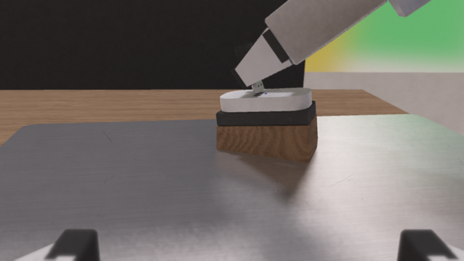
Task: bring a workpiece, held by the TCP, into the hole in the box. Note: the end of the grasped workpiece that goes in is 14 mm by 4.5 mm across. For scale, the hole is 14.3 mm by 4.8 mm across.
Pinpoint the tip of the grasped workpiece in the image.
(259, 91)

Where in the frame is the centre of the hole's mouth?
(259, 94)

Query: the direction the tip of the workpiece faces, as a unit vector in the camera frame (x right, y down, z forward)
[0.33, 0.93, 0.16]

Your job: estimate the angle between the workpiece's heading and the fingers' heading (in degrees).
73 deg

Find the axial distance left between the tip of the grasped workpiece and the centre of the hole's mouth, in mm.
2 mm

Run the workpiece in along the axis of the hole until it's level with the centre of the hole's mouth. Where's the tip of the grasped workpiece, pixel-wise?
(259, 94)

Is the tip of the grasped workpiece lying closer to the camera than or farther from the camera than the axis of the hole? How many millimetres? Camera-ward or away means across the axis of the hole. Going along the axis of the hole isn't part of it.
Hard to tell from this view: somewhere between 4 mm closer and 12 mm farther. I'd look again from closer, or from another side.

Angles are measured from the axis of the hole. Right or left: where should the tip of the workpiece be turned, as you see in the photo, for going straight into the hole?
left

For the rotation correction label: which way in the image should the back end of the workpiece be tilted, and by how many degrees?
Right, 14°
